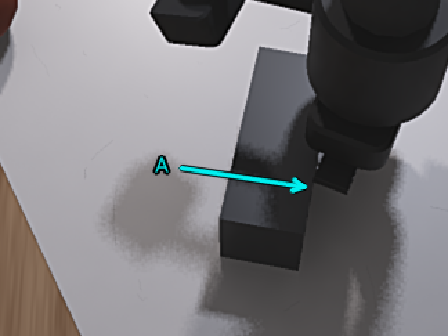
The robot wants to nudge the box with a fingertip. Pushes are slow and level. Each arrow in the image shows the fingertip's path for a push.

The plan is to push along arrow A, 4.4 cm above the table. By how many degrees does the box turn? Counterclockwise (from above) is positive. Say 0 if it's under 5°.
43
